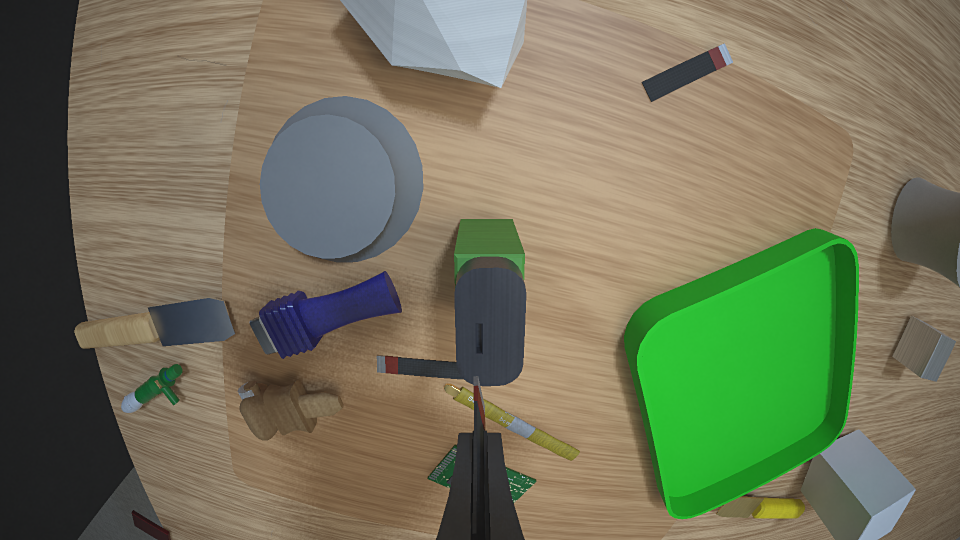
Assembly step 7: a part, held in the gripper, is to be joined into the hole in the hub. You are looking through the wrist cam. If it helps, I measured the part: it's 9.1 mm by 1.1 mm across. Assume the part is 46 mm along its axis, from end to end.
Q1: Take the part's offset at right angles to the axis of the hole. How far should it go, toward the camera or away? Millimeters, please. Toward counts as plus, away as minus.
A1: +1.5 mm
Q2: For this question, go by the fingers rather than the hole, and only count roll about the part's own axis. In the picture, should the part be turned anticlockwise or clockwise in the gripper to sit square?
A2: clockwise
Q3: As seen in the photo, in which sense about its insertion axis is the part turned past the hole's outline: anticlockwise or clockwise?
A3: anticlockwise
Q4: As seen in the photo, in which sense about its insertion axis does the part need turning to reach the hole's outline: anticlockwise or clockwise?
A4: clockwise
